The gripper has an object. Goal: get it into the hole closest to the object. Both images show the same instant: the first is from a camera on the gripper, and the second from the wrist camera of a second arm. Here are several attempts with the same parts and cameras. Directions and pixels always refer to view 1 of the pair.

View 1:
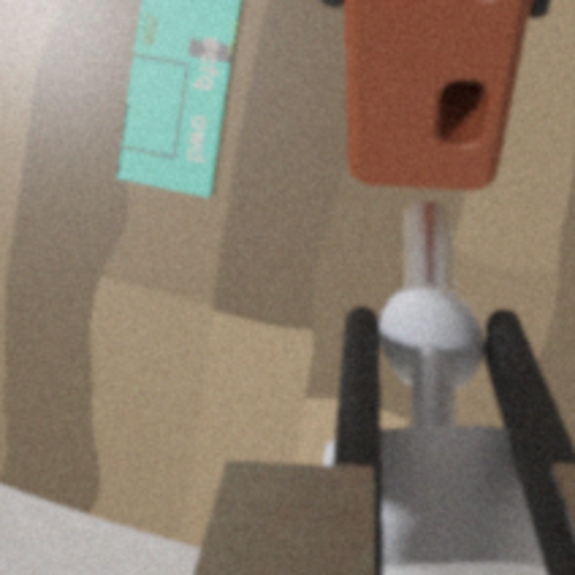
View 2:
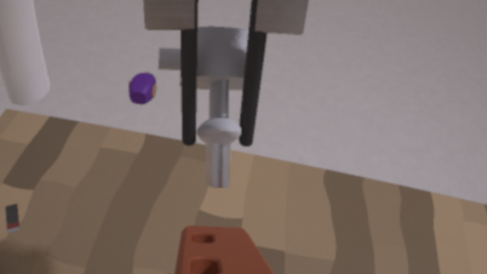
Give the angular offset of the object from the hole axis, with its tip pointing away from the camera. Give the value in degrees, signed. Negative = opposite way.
0.0

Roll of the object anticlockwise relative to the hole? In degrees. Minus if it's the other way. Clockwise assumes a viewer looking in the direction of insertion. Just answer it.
9.1

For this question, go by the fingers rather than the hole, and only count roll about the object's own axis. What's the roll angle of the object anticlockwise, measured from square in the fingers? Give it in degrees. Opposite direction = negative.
9.7
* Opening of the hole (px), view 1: (462, 116)
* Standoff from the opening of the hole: 19.7 mm

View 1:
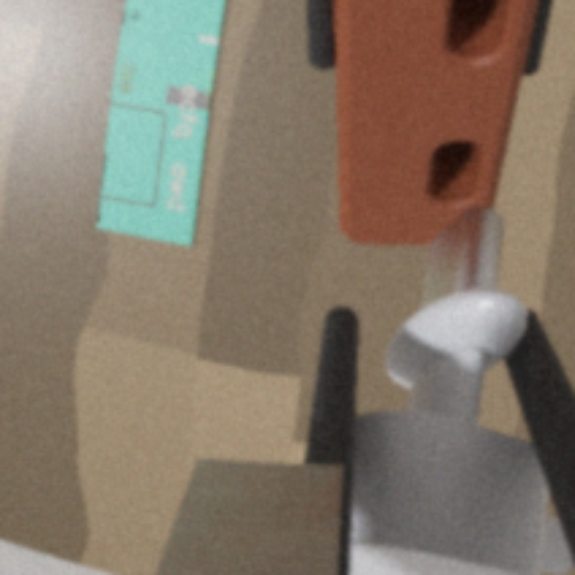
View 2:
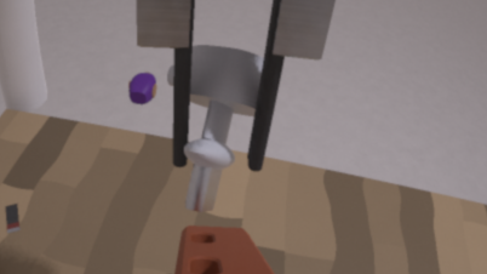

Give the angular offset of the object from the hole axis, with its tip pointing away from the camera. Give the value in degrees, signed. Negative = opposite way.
1.0

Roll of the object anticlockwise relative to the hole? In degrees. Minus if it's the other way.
-23.4

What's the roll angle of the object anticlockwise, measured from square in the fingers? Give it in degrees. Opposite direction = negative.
-23.4
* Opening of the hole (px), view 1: (455, 176)
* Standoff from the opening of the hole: 10.8 mm

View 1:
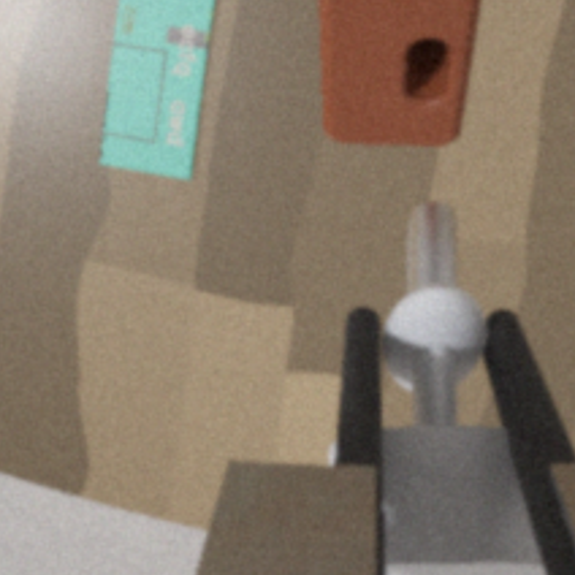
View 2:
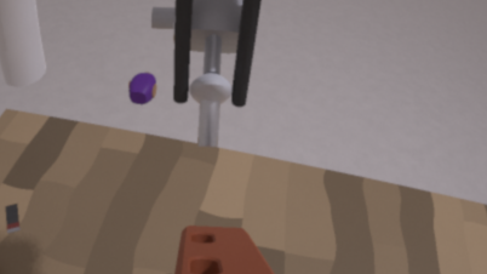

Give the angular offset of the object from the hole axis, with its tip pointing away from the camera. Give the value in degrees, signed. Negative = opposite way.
0.0

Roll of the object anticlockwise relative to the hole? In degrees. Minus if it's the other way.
0.0

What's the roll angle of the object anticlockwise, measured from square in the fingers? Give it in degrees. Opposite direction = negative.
0.0
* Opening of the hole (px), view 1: (427, 74)
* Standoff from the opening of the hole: 35.0 mm

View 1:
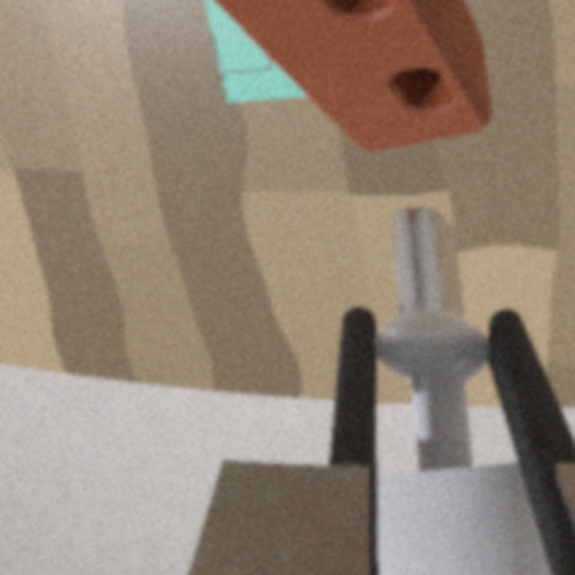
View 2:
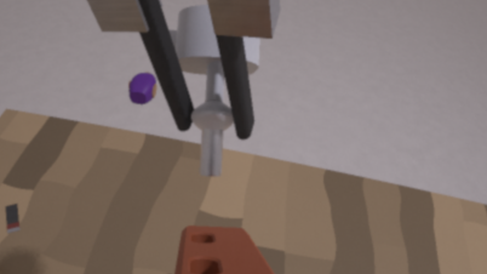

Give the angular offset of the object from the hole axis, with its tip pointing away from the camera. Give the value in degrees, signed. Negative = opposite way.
0.1

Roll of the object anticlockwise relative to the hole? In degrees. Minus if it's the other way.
1.4

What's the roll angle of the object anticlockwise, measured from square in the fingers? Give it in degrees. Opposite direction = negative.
20.4
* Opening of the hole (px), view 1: (423, 92)
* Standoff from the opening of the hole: 24.4 mm
